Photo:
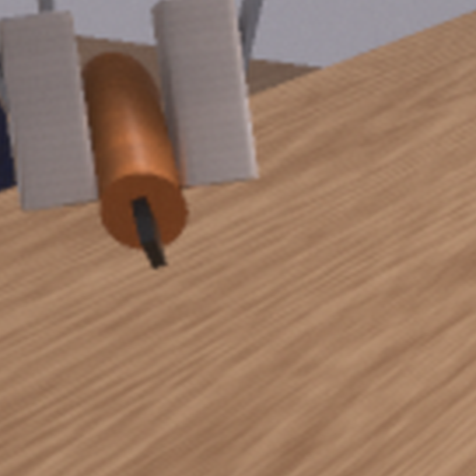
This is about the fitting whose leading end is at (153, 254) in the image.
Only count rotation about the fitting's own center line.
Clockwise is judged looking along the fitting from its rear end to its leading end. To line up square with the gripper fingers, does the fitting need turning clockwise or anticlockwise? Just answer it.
anticlockwise

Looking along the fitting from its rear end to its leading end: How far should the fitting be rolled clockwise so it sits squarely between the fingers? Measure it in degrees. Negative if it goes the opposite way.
-15

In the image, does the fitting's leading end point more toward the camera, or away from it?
toward
